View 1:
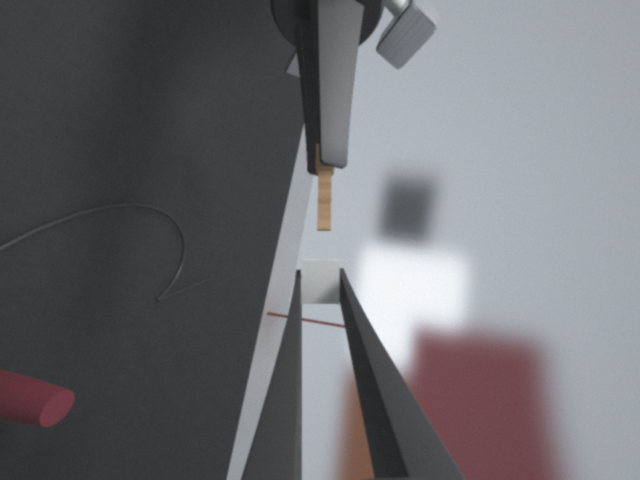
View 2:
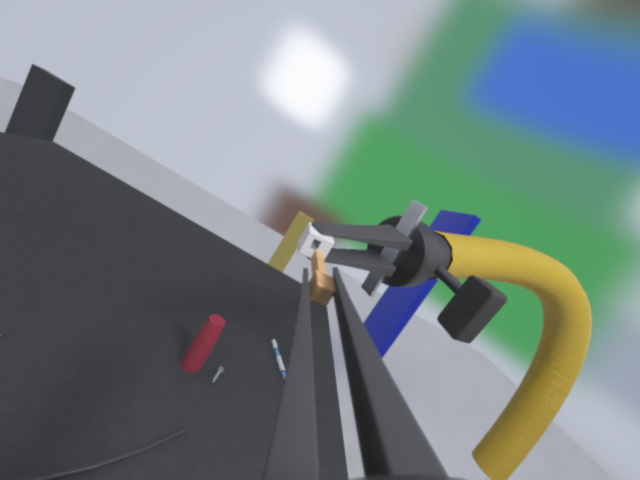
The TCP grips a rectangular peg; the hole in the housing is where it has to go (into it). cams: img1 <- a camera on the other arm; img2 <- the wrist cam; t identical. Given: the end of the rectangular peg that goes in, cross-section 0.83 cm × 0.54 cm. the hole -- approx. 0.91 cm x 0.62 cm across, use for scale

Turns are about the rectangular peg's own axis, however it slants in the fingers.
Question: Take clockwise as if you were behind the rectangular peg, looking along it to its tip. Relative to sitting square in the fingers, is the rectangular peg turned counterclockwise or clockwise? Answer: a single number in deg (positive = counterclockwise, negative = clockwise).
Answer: -29
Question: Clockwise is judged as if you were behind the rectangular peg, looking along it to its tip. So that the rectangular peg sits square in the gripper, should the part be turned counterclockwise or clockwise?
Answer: counterclockwise
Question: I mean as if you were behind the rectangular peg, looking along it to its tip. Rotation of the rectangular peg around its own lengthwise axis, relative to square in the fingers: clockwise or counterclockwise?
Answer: clockwise
